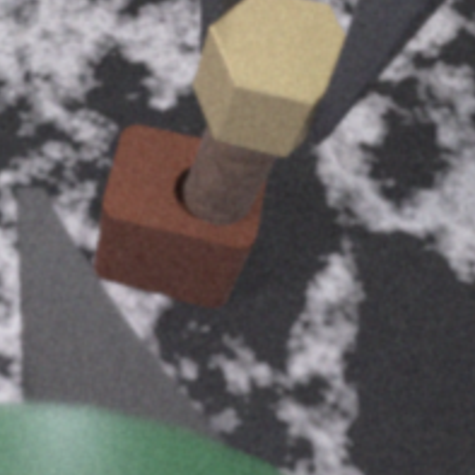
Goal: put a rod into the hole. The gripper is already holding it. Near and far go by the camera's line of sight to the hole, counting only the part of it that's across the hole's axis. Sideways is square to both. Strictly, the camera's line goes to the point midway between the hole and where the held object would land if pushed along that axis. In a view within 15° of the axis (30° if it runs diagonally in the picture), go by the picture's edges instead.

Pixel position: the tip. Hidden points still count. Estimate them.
[217, 195]

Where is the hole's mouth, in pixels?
[207, 191]

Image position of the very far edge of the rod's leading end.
[227, 169]

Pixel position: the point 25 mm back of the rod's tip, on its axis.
[234, 158]

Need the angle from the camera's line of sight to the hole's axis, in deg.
33

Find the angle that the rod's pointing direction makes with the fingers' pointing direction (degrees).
3

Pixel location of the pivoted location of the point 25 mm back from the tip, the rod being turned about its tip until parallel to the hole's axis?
[232, 156]

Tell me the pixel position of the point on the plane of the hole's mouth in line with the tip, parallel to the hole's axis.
[217, 198]

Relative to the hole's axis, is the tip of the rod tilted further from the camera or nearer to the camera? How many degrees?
1° further

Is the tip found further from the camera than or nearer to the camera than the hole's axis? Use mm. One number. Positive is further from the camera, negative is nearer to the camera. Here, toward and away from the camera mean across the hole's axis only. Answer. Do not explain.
-1

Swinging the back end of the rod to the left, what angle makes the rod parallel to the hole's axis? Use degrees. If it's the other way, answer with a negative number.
2

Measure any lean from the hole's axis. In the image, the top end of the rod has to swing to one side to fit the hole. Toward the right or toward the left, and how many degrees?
Toward the left, 2°

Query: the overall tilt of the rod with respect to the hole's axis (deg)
2
